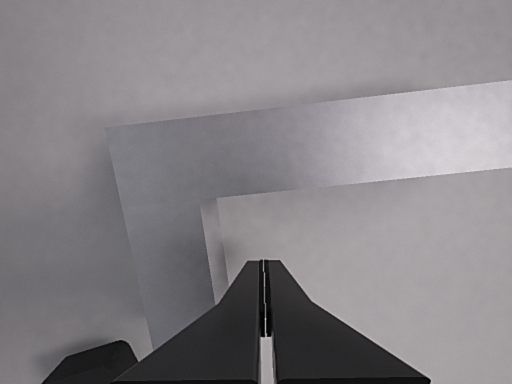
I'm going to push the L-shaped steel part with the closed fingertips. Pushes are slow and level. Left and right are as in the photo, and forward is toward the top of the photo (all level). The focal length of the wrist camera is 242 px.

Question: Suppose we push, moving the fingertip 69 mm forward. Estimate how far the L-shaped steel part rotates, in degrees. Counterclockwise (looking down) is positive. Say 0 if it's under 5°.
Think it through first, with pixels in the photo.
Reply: The push goes from (263, 270) to (265, 99).
In the photo, it goes mostly up.
The center of mass is at (262, 192).
The push's line passes through the center of mass.
Pushing up, through the center of mass, slides it with almost no turn.
Answer: 0
